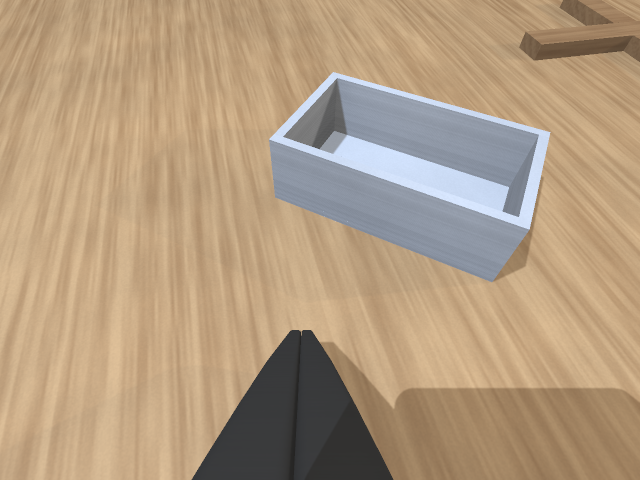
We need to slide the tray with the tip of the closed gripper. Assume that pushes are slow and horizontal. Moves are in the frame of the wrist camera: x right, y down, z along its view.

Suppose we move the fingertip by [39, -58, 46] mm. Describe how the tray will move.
It slides along with almost no turn.

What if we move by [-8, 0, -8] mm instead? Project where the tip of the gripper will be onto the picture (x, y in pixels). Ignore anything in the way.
[274, 357]
